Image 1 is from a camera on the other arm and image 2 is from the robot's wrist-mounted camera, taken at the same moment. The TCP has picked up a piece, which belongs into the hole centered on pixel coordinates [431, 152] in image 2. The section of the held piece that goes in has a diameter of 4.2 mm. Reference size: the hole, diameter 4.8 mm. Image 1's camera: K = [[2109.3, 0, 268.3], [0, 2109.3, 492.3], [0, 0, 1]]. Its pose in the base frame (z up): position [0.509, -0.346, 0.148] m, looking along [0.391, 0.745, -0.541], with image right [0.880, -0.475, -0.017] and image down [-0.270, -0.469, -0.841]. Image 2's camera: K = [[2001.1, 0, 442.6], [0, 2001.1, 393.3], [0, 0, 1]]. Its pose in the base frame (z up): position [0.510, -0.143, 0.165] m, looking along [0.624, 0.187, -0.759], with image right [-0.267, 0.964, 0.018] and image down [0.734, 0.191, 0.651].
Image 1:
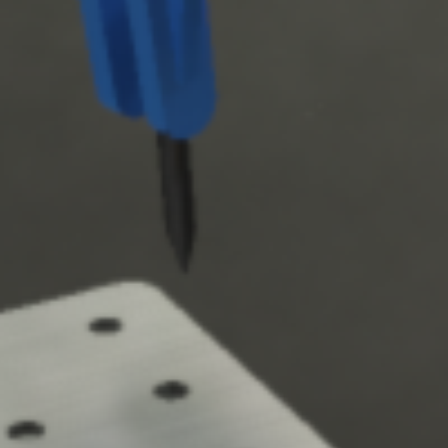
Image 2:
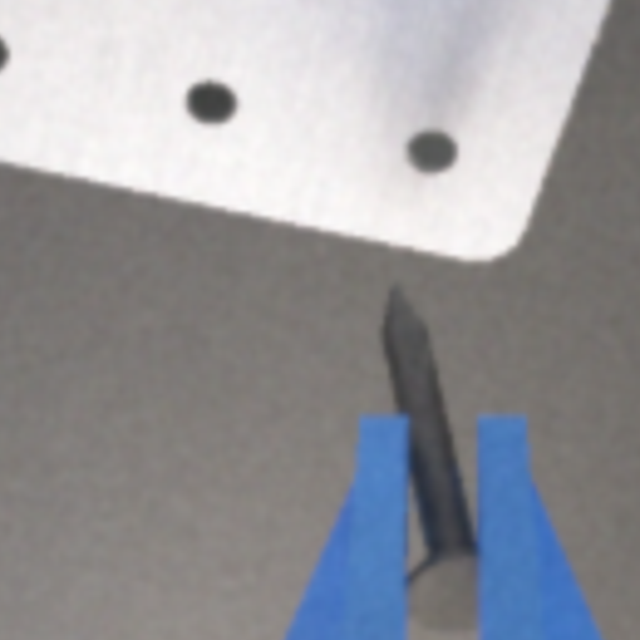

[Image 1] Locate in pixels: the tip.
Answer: [184, 273]
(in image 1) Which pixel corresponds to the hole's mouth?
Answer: [105, 325]
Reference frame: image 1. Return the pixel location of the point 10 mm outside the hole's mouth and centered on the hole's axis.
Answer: [101, 258]
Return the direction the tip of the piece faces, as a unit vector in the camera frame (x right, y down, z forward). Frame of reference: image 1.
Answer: [0.07, 0.91, 0.41]
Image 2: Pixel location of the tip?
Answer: [394, 286]
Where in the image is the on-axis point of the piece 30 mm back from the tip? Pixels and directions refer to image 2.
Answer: [447, 530]
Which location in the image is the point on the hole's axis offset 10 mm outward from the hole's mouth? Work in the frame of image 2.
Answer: [433, 217]
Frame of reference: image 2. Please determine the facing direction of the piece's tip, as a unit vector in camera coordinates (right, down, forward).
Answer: [-0.16, -0.69, 0.70]
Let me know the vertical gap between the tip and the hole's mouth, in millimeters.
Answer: 5 mm
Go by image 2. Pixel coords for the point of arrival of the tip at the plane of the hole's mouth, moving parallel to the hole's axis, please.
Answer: [394, 254]
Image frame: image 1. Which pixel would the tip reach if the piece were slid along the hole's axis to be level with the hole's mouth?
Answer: [186, 306]
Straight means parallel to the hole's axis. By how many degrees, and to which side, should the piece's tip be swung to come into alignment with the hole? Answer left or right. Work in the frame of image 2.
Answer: 8 degrees, right
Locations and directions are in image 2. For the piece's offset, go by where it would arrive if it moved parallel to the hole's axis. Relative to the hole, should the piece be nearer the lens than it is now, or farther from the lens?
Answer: Nearer
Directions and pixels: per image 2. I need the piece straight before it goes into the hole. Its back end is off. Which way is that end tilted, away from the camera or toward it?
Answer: Away from the camera.
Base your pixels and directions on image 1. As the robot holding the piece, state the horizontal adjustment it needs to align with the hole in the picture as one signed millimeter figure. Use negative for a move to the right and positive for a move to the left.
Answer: +11 mm
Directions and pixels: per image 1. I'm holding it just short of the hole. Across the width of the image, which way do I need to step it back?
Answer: To the left.
